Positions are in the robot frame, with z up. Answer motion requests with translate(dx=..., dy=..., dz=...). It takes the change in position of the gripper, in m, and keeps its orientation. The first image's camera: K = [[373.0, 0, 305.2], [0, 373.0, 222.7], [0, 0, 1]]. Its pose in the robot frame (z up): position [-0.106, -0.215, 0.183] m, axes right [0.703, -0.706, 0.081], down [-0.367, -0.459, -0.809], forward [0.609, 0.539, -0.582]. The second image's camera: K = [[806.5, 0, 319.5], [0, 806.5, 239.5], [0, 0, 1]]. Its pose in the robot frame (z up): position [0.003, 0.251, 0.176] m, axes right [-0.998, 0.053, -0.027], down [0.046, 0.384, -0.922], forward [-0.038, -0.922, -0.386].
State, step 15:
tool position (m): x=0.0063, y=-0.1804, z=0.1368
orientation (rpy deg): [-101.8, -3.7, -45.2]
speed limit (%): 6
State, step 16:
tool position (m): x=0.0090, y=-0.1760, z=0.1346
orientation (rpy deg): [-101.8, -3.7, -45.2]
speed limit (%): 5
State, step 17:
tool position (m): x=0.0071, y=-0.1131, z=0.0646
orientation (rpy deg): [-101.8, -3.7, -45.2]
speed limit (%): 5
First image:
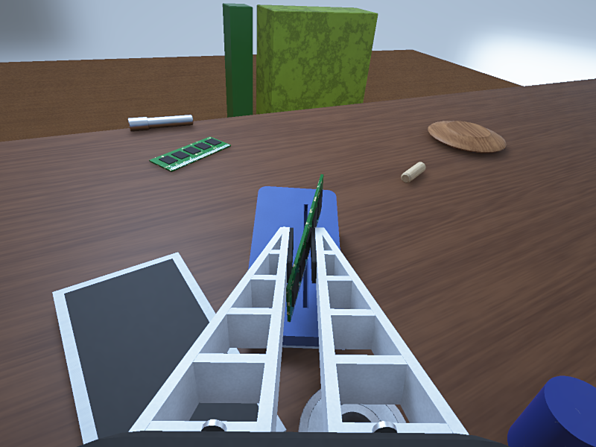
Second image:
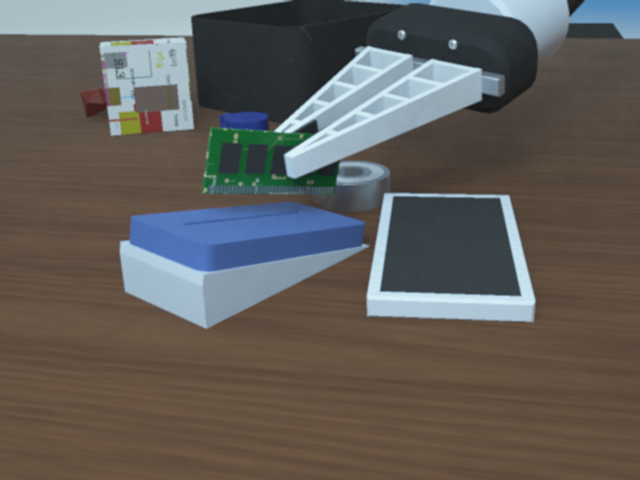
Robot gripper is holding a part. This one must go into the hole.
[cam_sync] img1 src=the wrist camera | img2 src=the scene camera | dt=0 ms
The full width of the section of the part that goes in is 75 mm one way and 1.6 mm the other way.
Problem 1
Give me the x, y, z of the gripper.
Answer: x=0.0071, y=-0.1131, z=0.0646
